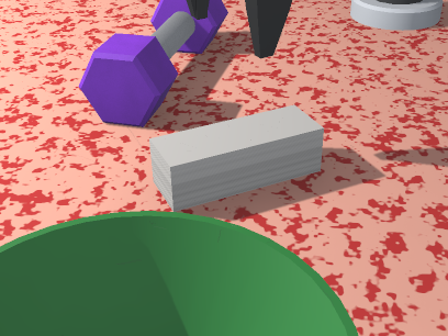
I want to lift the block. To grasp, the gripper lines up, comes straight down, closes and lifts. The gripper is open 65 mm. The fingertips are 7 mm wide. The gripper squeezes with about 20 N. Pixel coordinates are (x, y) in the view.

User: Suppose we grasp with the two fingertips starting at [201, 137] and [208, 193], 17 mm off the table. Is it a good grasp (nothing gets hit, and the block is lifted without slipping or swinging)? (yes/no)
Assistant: yes
